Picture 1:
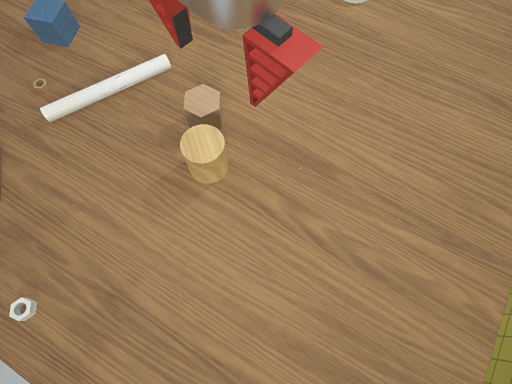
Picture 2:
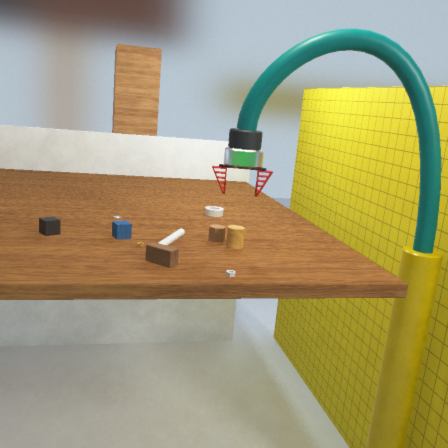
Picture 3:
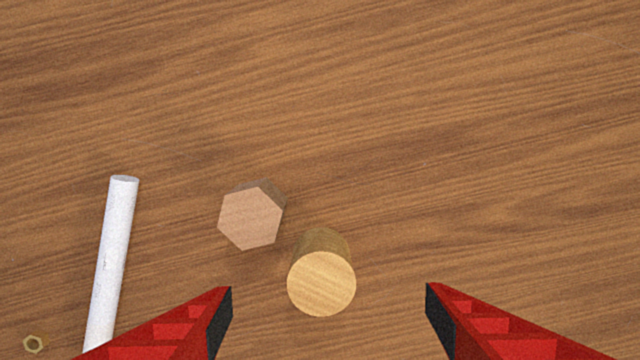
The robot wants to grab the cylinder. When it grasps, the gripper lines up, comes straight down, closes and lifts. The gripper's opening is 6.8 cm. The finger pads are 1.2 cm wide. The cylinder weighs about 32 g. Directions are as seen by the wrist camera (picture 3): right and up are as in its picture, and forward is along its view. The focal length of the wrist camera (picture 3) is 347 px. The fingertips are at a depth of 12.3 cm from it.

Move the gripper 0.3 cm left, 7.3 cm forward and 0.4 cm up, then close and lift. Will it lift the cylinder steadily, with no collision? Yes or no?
No

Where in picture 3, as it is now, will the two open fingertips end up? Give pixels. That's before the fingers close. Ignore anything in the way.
[260, 248] and [381, 246]

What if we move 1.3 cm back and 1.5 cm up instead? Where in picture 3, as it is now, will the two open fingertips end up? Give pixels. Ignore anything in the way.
[222, 266] and [437, 262]

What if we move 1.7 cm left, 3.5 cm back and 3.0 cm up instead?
[129, 232] and [397, 227]

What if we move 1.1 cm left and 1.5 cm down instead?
[201, 344] and [393, 341]

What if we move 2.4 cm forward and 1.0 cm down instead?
[247, 304] and [408, 301]
